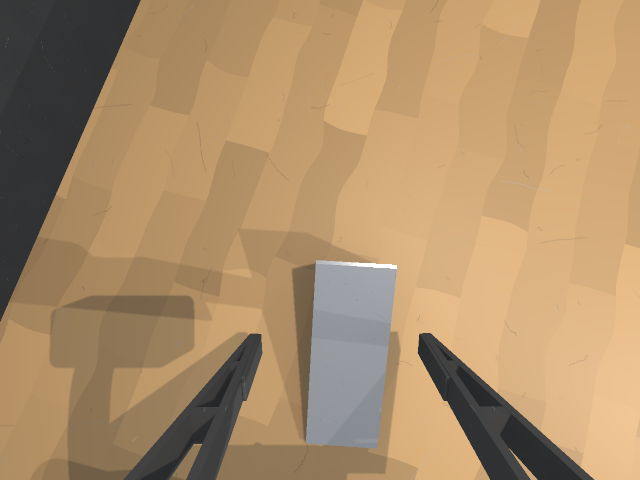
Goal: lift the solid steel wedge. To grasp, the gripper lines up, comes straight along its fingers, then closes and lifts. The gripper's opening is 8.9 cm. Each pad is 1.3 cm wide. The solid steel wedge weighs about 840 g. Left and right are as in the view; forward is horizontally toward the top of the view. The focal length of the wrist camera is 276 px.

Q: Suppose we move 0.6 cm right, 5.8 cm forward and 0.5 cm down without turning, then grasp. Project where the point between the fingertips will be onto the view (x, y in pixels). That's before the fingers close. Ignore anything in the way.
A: (348, 242)

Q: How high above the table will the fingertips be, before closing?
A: 2.4 cm

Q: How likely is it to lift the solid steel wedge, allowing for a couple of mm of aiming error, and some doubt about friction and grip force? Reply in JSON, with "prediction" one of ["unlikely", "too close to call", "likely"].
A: {"prediction": "unlikely"}

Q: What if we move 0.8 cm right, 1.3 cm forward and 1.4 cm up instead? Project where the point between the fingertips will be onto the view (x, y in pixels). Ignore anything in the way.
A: (357, 323)

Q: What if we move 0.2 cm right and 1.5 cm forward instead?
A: (342, 316)
